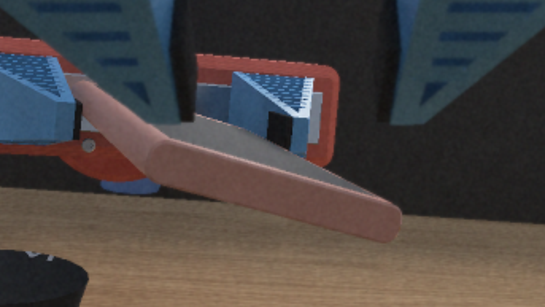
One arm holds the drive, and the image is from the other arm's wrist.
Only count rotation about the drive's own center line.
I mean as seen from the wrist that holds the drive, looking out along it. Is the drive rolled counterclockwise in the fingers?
yes

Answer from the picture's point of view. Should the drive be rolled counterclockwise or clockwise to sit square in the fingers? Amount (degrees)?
13° counterclockwise

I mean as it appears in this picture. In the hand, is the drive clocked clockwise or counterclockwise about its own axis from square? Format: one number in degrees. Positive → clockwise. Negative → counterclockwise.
13

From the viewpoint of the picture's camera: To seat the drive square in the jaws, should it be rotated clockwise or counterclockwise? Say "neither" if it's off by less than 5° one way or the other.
counterclockwise
